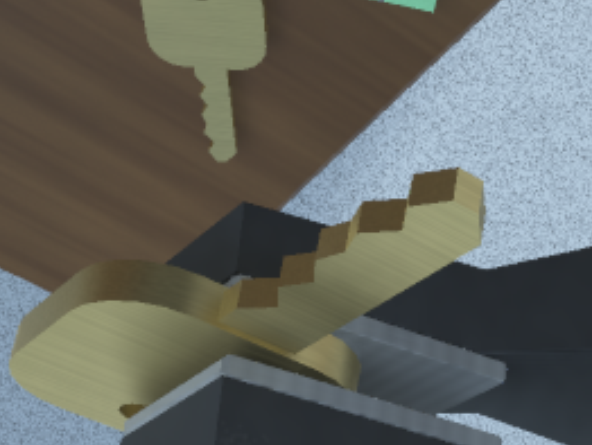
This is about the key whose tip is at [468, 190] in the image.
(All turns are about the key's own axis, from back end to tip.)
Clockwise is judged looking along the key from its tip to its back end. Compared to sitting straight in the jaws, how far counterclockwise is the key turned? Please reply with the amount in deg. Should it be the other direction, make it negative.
-5
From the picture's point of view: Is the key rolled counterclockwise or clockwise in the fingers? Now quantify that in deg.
5° clockwise
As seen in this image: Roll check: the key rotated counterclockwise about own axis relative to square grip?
No
